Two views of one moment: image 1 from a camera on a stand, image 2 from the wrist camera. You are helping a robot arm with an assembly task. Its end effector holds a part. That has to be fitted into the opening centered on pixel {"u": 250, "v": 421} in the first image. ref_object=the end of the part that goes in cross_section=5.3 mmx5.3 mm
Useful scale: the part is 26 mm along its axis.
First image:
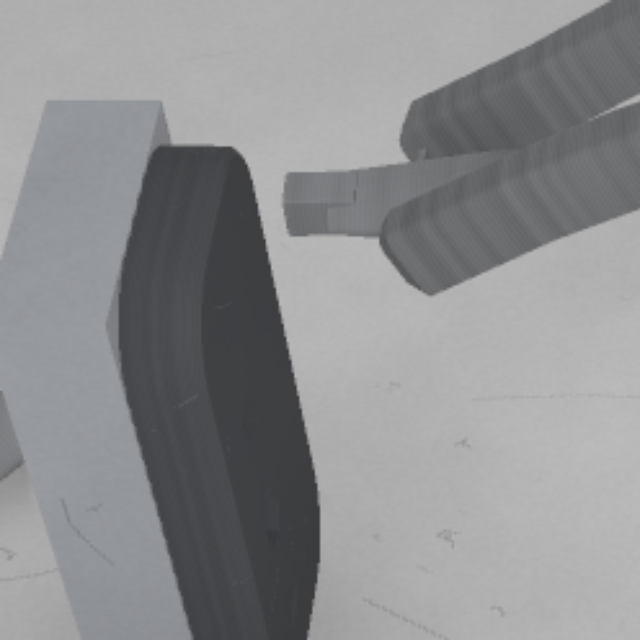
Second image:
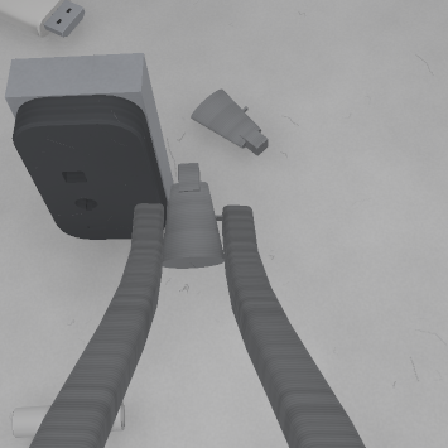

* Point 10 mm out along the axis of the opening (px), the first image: (344, 421)
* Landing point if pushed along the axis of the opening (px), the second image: (188, 167)
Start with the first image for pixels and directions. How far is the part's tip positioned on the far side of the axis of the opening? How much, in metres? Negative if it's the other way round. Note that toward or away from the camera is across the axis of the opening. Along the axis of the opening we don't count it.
0.0200
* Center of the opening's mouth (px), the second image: (74, 177)
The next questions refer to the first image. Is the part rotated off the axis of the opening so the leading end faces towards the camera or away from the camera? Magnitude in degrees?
Towards, 2°
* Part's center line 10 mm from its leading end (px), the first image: (377, 201)
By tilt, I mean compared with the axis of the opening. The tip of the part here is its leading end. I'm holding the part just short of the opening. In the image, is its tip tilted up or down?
Down
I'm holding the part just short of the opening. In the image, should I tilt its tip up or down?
Up
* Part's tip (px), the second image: (188, 168)
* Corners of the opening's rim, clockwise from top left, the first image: (249, 381), (258, 421), (250, 461), (241, 422)
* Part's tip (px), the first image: (287, 204)
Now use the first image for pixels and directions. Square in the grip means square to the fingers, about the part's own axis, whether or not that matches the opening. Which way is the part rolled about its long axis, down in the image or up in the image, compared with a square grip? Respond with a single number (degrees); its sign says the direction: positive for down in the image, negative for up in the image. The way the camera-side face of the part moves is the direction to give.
7
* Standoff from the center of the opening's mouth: 0.0003 m
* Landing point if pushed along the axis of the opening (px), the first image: (284, 204)
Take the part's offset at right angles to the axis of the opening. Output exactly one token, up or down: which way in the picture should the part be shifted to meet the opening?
down
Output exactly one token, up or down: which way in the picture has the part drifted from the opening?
up
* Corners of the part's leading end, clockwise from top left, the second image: (177, 163), (198, 162), (200, 172), (179, 174)
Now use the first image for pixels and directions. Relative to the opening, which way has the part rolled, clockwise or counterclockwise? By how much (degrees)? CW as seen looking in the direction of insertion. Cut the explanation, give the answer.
0°
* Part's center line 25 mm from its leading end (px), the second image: (192, 258)
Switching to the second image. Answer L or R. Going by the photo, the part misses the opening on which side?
R
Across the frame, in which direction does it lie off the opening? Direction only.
right
